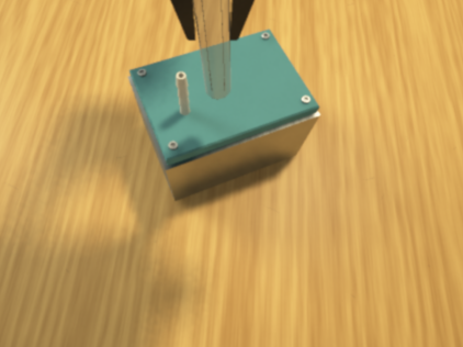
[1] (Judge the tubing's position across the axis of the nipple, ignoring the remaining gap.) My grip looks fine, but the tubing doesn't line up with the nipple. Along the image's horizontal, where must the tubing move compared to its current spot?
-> To the left of it.
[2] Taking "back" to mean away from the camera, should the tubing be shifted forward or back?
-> back
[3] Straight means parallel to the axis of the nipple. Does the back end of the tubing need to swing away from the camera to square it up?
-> Yes
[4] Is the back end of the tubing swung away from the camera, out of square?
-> No
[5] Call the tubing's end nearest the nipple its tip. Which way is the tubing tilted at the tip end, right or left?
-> Right
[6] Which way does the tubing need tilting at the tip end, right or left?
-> Left
